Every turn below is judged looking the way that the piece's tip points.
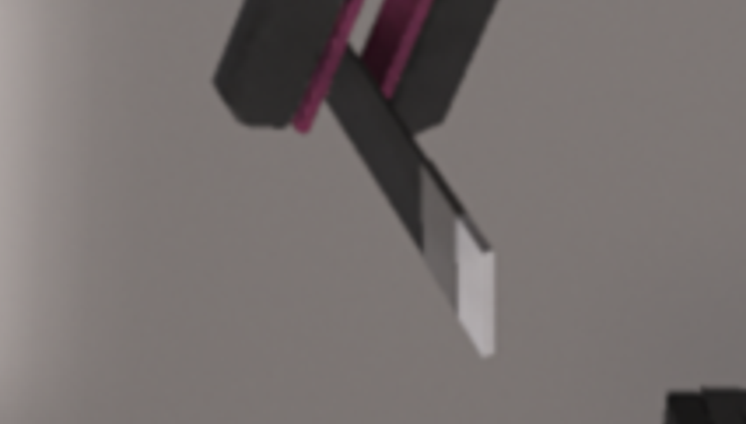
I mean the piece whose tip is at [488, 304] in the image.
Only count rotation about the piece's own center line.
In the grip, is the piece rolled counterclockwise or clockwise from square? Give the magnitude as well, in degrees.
27 degrees clockwise
